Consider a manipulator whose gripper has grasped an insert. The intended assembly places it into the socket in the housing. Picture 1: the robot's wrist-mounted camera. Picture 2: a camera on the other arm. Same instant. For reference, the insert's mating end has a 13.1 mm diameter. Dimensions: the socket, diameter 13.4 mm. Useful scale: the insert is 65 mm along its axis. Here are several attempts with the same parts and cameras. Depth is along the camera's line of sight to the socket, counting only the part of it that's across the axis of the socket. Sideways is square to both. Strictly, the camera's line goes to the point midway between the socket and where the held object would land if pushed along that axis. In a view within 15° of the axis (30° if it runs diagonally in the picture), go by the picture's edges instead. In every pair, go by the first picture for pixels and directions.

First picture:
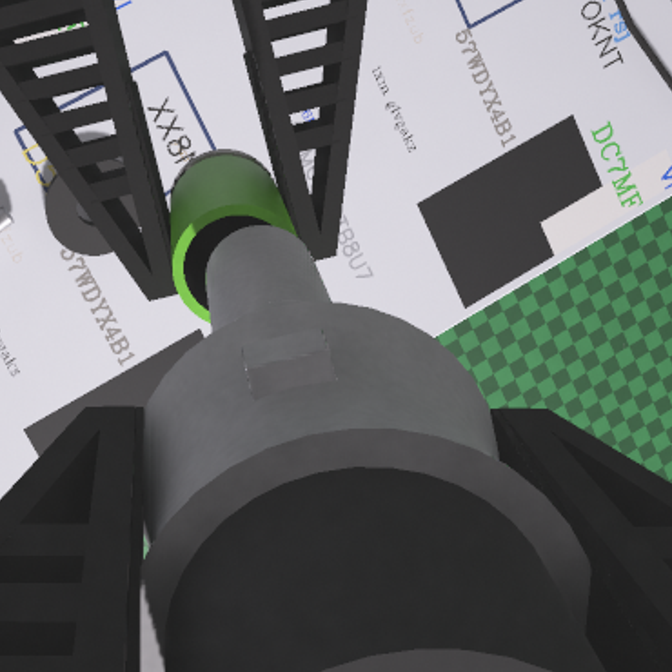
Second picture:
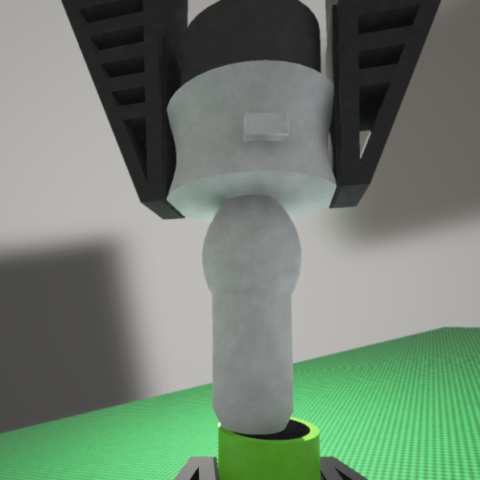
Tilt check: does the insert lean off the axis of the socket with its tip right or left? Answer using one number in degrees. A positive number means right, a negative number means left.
0.0
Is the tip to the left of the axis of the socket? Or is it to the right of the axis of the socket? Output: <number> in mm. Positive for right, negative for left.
2.3
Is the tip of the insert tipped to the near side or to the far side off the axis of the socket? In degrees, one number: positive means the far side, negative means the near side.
0.0
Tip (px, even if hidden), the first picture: [258, 268]
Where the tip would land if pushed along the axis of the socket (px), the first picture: [258, 267]

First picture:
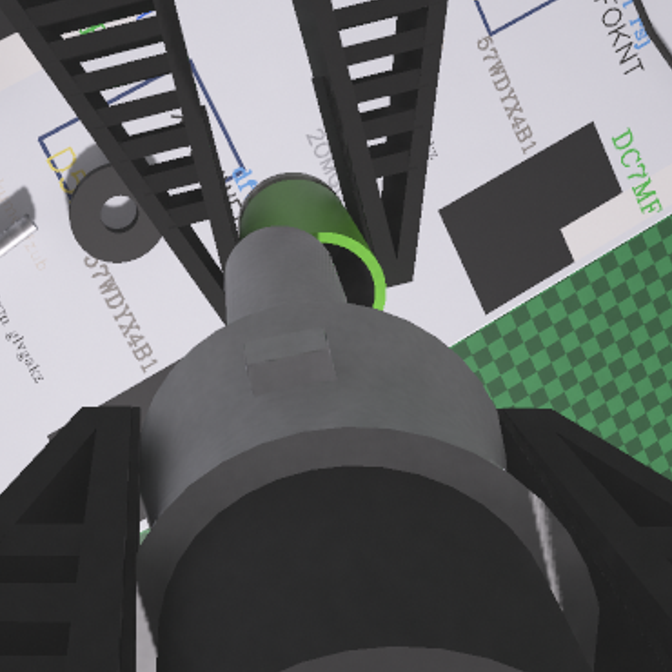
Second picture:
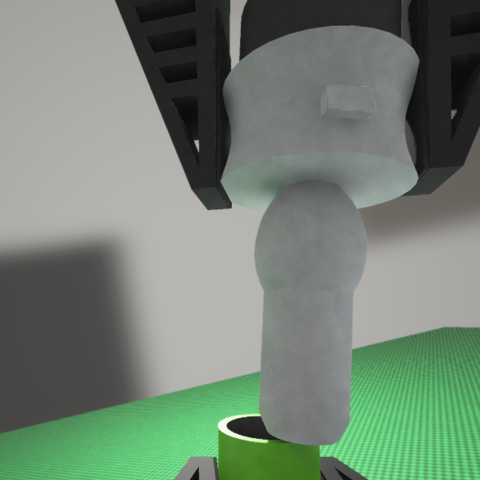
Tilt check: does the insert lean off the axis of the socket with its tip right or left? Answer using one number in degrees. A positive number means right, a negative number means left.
2.7
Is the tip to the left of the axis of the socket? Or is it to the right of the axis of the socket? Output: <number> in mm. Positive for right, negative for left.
-3.8
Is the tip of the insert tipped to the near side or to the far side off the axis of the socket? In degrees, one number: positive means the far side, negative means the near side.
1.2
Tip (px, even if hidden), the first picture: [277, 269]
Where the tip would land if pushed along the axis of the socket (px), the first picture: [277, 267]

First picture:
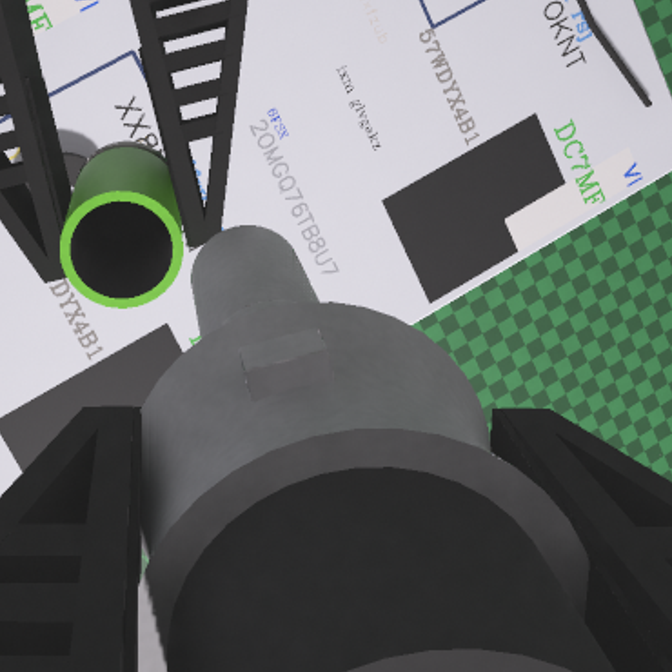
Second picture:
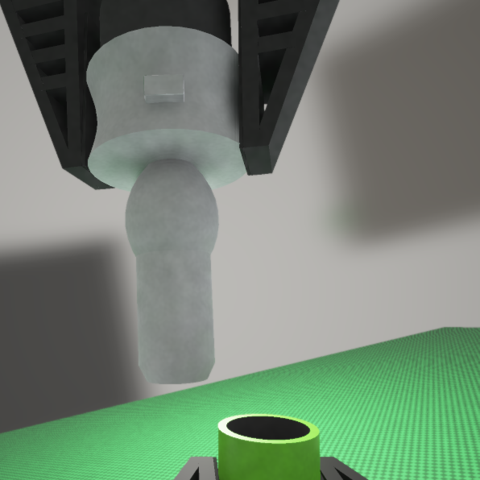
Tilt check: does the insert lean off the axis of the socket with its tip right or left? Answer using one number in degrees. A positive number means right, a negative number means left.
-2.2
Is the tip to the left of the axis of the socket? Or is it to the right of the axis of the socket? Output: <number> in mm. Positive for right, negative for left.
15.0
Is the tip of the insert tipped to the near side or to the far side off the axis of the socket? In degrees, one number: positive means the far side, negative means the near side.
-0.2
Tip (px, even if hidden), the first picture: [243, 268]
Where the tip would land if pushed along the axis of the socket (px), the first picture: [237, 244]

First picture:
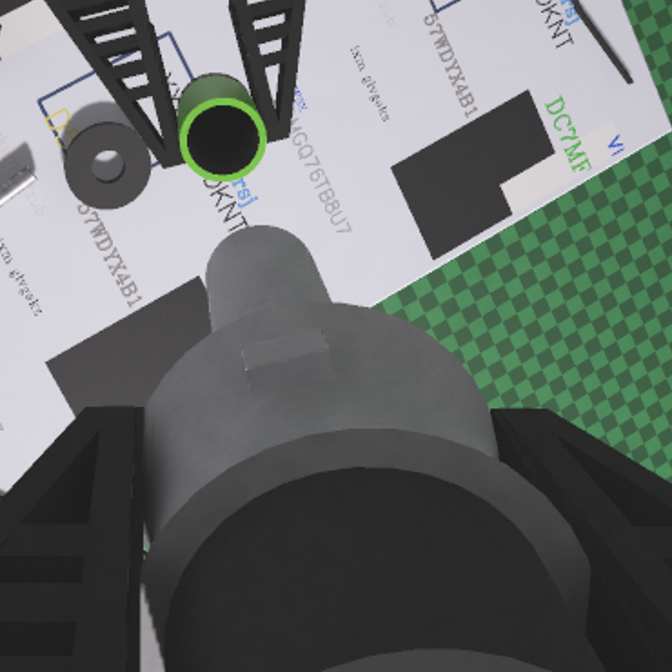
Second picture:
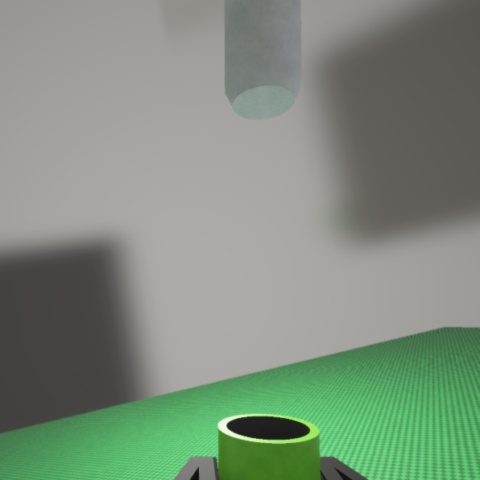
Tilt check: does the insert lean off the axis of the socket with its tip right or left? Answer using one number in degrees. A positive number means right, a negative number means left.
0.0
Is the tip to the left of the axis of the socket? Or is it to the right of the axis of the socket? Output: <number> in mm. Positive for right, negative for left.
0.0
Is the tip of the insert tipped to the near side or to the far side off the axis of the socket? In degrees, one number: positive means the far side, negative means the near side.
0.0
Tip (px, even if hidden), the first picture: [258, 268]
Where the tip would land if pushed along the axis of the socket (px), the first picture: [223, 140]
